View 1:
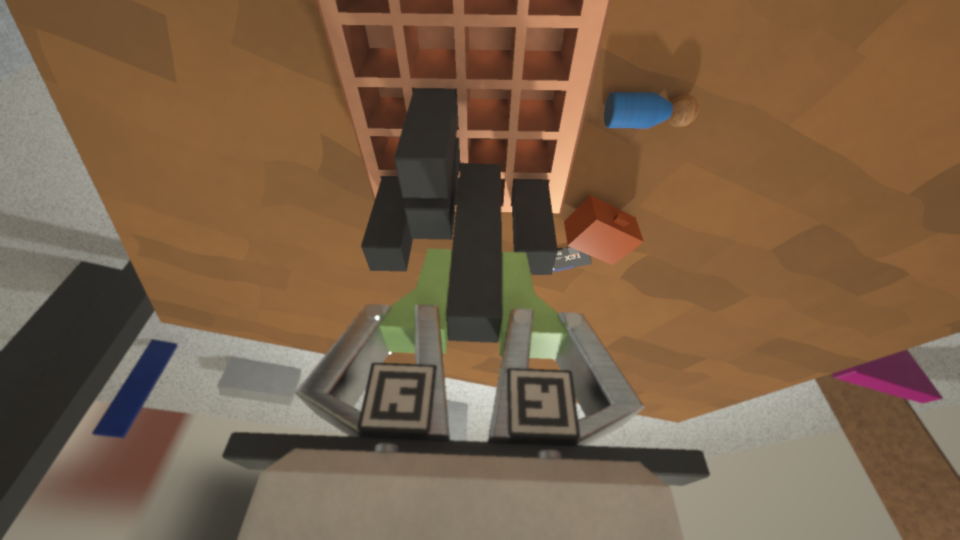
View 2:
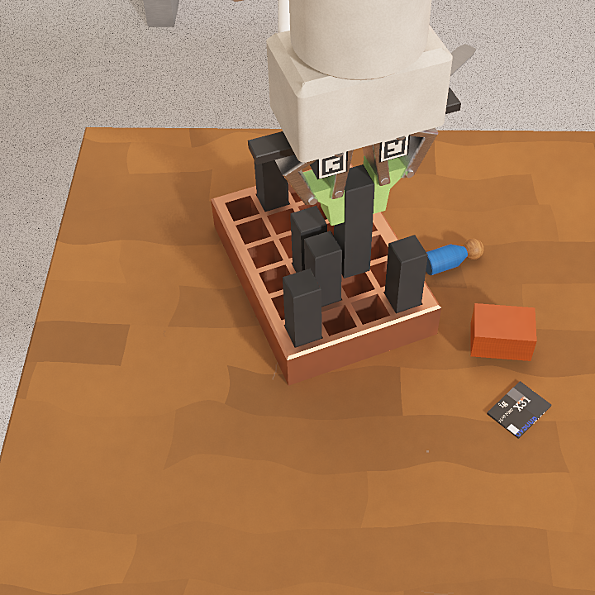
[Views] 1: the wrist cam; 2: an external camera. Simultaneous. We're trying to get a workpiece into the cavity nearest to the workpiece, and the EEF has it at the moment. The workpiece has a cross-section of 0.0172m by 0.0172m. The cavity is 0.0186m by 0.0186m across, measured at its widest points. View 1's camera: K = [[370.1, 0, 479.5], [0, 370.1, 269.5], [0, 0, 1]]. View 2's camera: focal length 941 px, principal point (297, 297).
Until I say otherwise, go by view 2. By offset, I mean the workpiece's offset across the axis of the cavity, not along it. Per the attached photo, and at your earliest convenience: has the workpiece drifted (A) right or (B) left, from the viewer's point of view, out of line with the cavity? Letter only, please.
B

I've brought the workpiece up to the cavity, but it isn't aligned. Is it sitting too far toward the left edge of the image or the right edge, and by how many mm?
The left edge, 2.9 mm

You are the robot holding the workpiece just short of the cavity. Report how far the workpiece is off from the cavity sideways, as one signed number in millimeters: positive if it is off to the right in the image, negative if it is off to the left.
-2.9 mm
